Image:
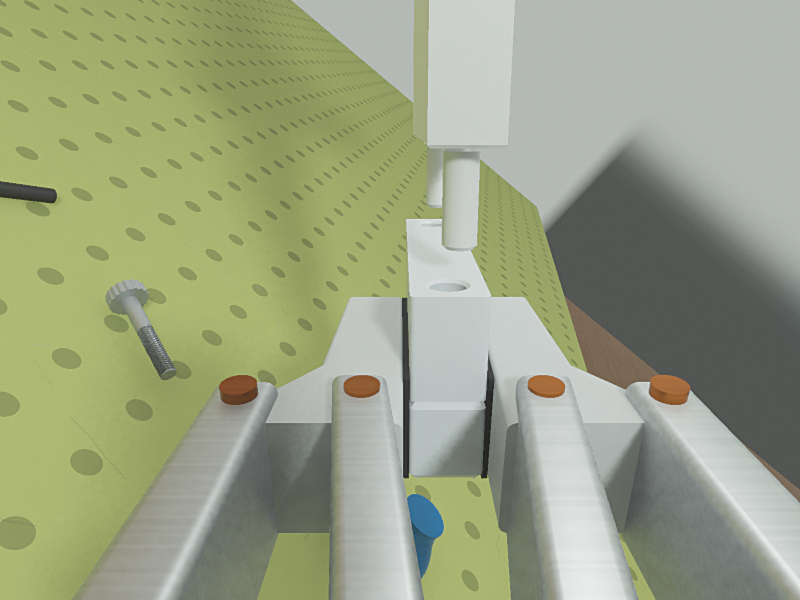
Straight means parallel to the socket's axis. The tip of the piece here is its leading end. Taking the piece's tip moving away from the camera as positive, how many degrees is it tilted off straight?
-2°
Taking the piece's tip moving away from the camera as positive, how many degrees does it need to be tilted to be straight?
2°
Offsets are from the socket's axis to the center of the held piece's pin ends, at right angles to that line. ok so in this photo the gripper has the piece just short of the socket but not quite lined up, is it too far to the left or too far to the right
too far to the right
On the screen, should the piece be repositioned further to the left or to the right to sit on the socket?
It should be repositioned further to the left.
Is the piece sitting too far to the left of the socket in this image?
No
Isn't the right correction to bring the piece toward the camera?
Yes
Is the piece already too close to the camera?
No
